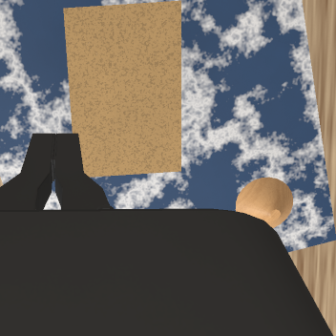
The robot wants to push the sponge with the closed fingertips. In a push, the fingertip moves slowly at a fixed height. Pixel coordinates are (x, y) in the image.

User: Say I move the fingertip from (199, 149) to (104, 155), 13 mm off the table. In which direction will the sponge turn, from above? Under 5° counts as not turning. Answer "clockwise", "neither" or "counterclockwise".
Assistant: clockwise
